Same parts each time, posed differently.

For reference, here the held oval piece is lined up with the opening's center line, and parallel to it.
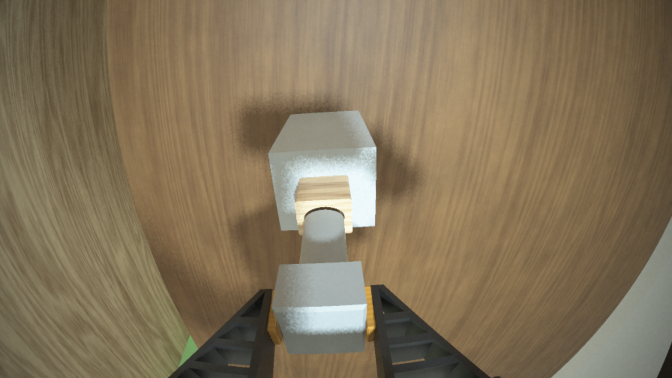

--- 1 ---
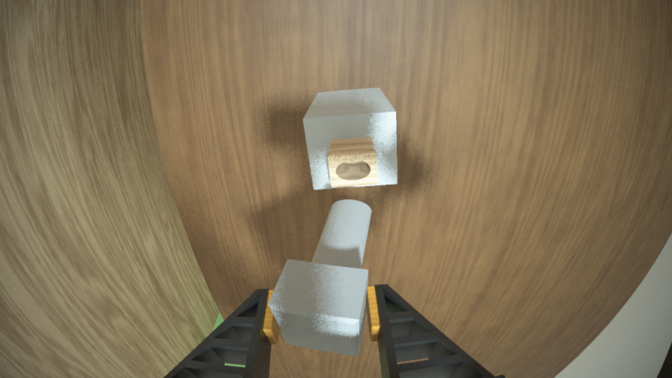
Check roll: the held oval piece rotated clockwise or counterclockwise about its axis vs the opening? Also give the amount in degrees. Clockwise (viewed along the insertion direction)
Clockwise, 3°

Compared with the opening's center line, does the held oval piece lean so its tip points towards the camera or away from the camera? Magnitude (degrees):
Towards, 5°

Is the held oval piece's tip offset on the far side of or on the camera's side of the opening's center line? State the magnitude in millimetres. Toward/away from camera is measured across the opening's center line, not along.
Far side, 3 mm

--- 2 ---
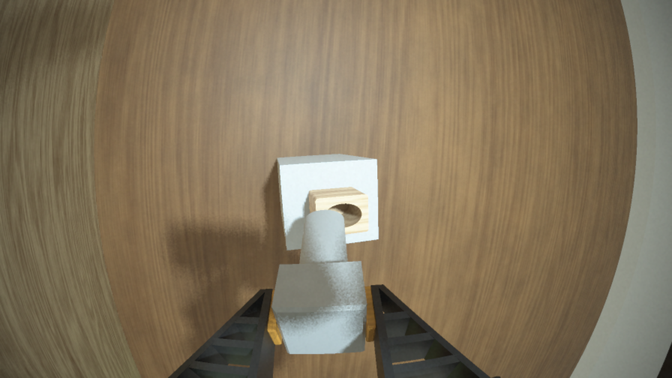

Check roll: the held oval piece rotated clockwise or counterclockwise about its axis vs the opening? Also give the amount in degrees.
Counterclockwise, 2°

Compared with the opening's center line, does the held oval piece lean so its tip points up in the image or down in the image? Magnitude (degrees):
Up, 18°

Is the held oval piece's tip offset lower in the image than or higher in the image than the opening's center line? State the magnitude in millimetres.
0 mm
